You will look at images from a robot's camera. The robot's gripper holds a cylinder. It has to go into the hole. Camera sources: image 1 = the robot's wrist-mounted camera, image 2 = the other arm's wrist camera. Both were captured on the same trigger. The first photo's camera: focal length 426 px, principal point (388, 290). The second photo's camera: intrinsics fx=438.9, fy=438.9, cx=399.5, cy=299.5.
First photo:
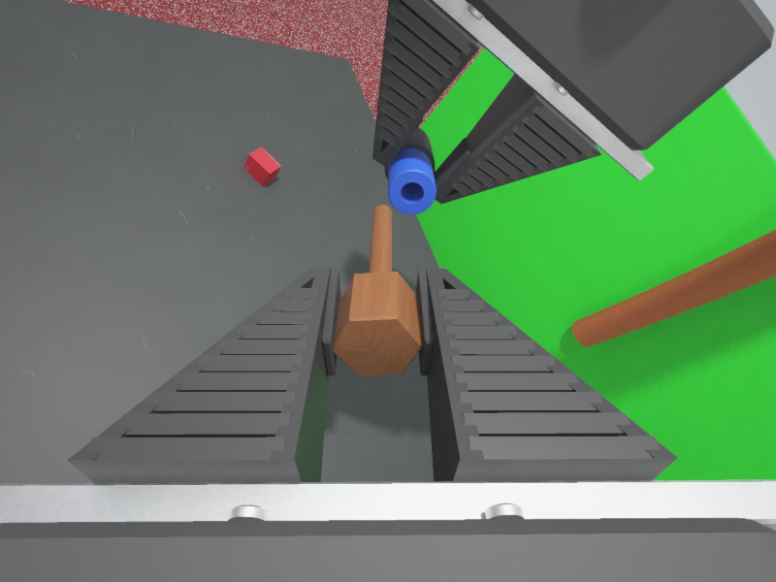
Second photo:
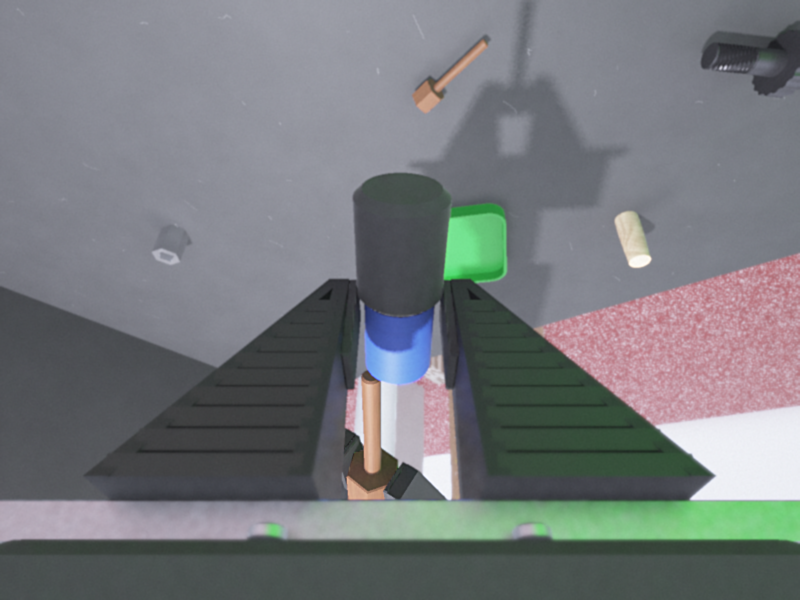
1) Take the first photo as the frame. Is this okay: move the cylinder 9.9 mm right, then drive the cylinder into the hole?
Yes. It's already straight, so go ahead.

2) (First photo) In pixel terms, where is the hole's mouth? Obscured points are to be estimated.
(412, 193)

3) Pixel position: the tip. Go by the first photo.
(382, 212)

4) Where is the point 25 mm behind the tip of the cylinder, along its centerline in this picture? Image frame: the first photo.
(380, 253)

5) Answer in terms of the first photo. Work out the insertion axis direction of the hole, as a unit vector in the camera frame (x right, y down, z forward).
[0.01, -0.60, 0.80]

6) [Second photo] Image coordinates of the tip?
(371, 375)

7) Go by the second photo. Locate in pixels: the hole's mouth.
(398, 361)

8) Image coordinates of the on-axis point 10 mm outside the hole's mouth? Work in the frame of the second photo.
(397, 388)

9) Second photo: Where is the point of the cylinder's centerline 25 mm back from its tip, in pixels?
(372, 430)

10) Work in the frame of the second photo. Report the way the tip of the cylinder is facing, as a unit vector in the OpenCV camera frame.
[0.02, -0.80, -0.59]

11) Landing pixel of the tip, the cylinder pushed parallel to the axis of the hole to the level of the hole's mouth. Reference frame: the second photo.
(370, 344)

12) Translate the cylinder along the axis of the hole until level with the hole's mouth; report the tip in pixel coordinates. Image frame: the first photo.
(383, 196)

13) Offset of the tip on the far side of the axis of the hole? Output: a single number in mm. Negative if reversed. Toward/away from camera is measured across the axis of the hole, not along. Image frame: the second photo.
6.7

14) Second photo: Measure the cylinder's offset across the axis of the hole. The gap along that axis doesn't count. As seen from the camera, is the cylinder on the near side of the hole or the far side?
far
